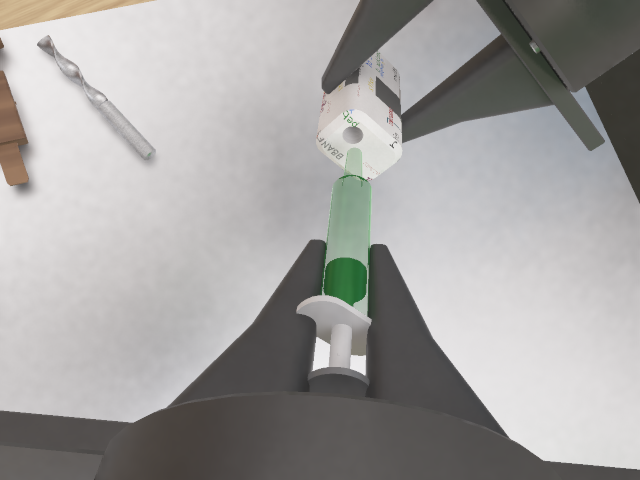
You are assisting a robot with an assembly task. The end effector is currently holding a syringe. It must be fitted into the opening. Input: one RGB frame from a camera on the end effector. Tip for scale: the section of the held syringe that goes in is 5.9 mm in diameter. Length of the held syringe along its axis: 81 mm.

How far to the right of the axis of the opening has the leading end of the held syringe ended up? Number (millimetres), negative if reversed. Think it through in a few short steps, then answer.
Tip at (354, 153), opening at (352, 135)
Gap along the axis ≈ 8.7 mm
Pushed straight in, it lands at (355, 137)
Its miss has a component of 3.2 px right
Scale that way ≈ 3.12 px/mm
Offset = 3.2 / 3.12 = 1.0 mm
=> 1.0
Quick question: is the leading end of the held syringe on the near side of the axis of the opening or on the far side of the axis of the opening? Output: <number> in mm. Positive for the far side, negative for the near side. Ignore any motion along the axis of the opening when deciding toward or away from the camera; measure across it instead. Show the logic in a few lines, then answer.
Tip at (354, 153), opening at (352, 135)
Gap along the axis ≈ 8.7 mm
Pushed straight in, it lands at (355, 137)
Its miss has a component of 2.4 px to the far side
Scale that way ≈ 2.63 px/mm
Offset = 2.4 / 2.63 = 0.9 mm
=> 0.9
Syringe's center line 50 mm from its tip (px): (345, 276)
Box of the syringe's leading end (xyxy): [347, 147, 362, 160]
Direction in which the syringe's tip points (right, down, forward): [0.09, -0.71, 0.70]
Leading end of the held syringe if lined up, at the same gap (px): (351, 151)
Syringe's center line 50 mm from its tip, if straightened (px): (345, 276)
